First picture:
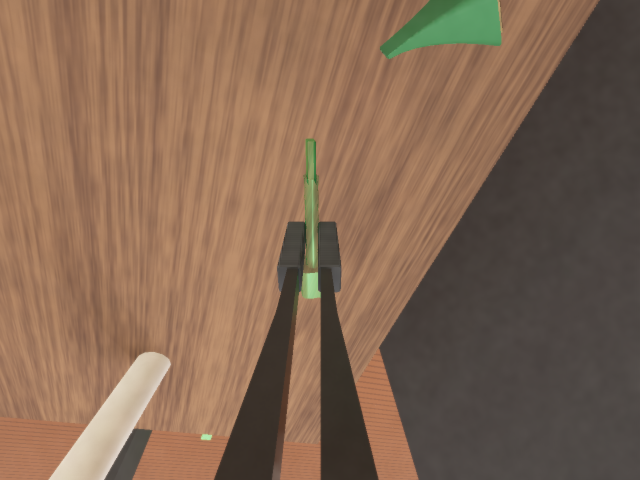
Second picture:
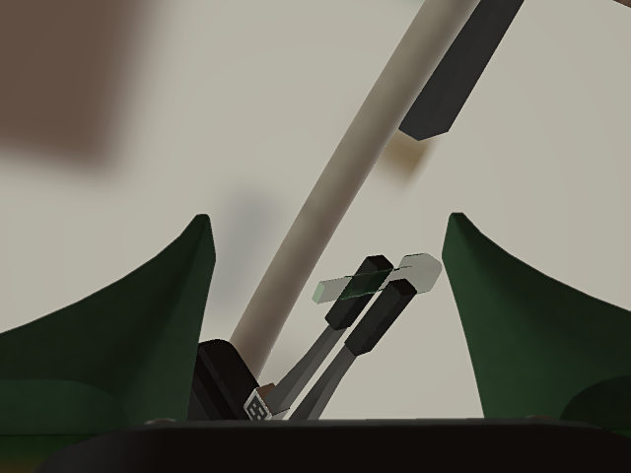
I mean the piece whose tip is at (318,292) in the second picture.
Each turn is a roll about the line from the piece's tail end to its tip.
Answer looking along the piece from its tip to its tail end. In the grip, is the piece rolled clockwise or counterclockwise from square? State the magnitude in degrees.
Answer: counterclockwise, 10°
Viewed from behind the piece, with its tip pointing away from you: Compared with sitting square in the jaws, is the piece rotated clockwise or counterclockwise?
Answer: clockwise
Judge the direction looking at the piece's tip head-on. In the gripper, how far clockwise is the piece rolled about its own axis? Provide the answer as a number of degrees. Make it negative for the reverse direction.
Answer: -10
